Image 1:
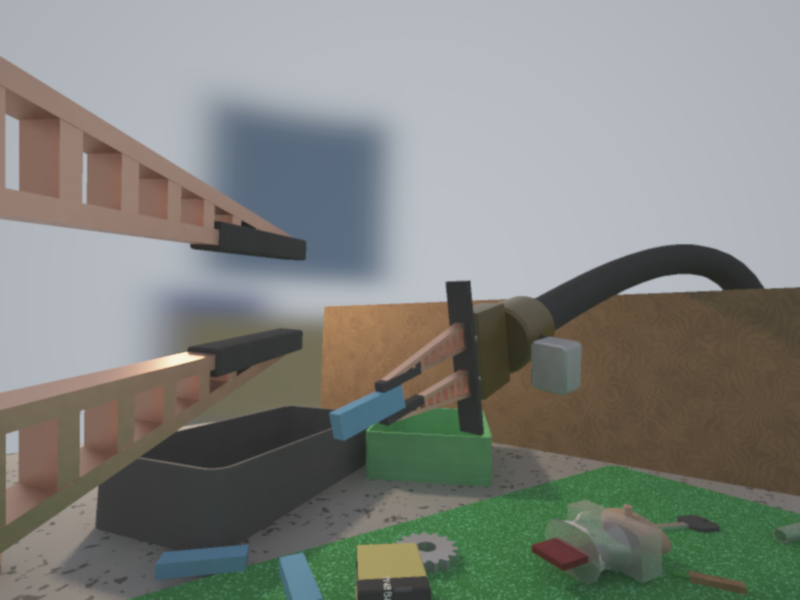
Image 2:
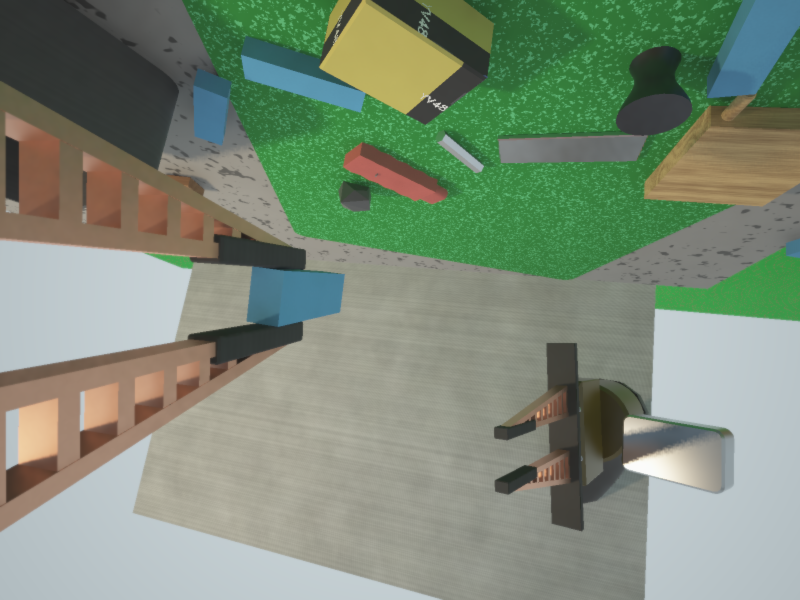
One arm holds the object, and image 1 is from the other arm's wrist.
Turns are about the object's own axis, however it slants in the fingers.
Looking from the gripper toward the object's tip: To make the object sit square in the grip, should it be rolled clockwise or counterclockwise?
counterclockwise
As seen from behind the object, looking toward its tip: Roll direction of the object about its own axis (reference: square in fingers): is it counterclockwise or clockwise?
clockwise
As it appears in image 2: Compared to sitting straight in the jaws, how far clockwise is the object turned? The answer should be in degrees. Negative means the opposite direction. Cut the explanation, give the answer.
5
